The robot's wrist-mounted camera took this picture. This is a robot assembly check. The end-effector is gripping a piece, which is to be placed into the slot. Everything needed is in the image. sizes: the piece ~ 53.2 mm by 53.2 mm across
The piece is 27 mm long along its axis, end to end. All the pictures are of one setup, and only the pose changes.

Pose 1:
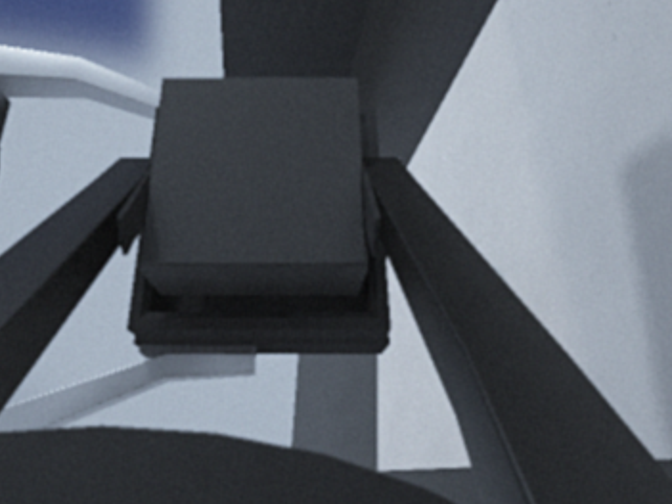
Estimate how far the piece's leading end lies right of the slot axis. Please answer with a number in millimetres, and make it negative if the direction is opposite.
0

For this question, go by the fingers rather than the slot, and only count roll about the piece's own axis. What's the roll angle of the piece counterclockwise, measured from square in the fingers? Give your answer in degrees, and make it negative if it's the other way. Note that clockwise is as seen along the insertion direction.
0

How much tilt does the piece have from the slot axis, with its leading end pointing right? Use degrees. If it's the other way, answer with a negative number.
0

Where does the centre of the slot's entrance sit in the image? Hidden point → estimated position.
(262, 207)

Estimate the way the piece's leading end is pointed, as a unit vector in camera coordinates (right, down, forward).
[0.00, 0.44, 0.90]

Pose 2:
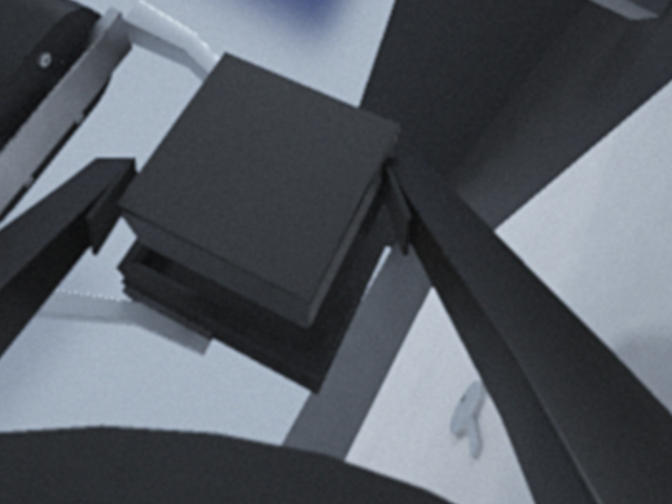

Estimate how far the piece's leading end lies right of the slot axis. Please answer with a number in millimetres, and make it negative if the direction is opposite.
0

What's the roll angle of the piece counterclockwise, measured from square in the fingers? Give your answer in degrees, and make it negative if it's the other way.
-27

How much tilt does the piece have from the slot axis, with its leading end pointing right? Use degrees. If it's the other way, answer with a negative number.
0

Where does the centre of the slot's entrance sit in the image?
(269, 222)

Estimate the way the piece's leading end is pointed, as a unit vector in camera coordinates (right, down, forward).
[0.00, 0.45, 0.89]

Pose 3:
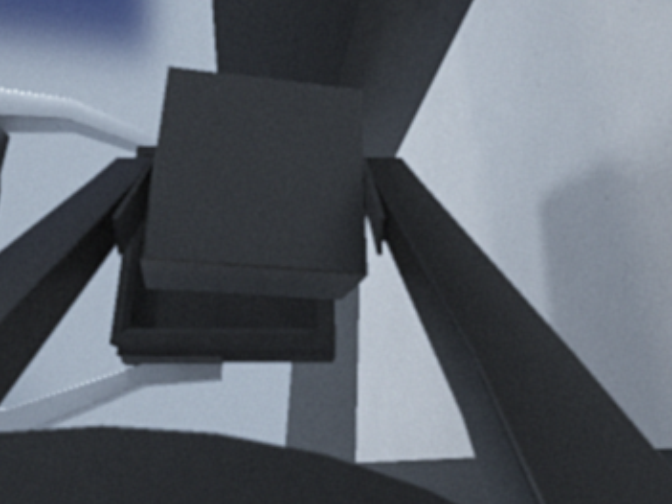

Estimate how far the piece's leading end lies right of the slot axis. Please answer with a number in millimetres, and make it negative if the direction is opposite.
+10

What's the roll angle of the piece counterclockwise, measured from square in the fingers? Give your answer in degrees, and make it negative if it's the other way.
-1

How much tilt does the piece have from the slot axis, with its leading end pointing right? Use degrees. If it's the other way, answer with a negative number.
-10

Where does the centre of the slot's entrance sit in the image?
(227, 237)

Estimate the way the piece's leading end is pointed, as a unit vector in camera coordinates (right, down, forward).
[-0.19, 0.42, 0.89]

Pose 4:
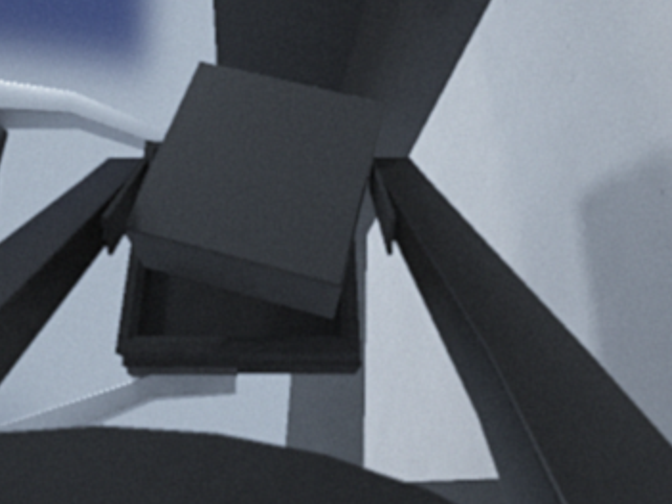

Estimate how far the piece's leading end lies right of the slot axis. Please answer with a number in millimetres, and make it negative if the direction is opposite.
+8

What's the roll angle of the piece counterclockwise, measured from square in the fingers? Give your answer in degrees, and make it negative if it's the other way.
-15

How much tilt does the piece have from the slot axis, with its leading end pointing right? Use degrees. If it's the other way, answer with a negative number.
-1

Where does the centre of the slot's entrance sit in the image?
(243, 237)

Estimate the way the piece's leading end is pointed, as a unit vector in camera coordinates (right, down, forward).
[-0.02, 0.49, 0.87]

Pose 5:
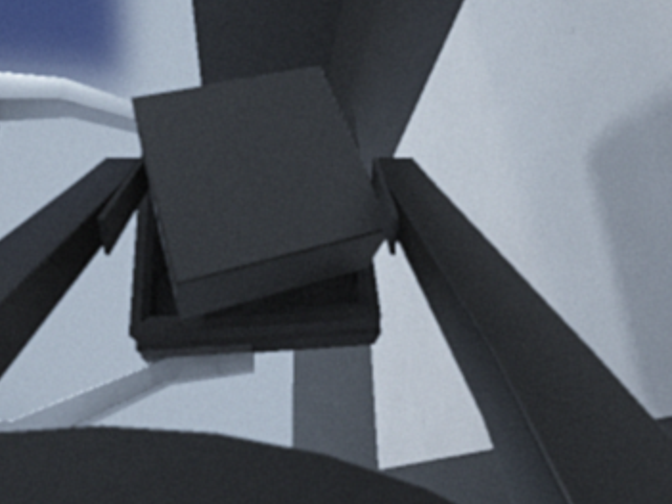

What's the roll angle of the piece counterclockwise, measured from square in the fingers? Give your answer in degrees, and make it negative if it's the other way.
+19

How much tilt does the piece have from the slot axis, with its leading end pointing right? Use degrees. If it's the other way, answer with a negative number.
-8

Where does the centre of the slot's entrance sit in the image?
(252, 210)

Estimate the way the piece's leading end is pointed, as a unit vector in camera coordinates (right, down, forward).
[-0.13, 0.50, 0.85]

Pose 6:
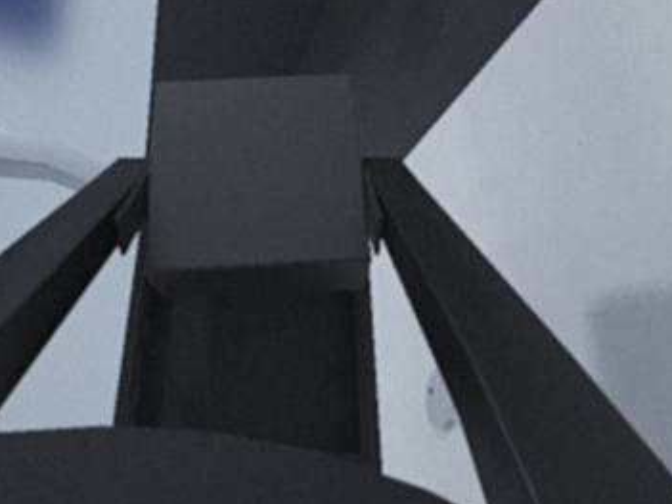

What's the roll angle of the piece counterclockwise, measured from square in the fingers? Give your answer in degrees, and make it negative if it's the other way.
+3

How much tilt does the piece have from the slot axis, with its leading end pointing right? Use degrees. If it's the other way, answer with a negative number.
+10

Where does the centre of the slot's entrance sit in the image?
(254, 333)

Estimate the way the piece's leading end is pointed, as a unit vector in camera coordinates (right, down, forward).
[0.00, 0.44, 0.90]

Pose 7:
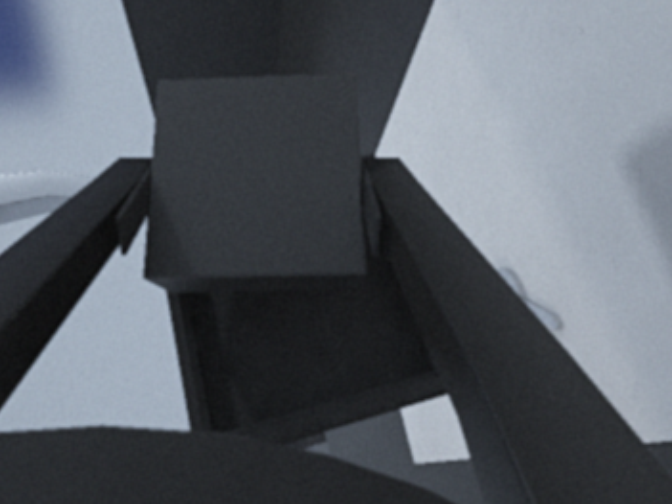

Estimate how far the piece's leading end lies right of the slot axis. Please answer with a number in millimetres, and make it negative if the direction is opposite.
-5

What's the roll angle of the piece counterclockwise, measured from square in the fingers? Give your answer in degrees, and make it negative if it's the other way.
+1

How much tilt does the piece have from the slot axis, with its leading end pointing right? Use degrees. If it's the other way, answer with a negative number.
+3

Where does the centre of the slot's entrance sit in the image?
(295, 290)

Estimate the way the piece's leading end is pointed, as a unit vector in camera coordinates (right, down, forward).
[0.05, 0.33, 0.94]

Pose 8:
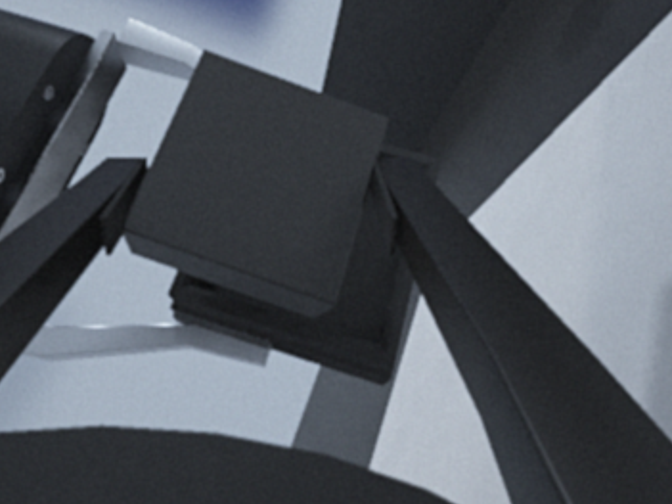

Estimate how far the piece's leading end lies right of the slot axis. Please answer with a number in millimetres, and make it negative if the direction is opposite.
-17

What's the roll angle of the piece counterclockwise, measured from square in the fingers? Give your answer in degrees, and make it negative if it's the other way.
-18

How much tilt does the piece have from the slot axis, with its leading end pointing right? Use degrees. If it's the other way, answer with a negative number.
-10

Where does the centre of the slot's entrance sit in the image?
(312, 223)

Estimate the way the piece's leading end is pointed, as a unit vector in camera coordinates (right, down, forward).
[-0.17, 0.34, 0.92]
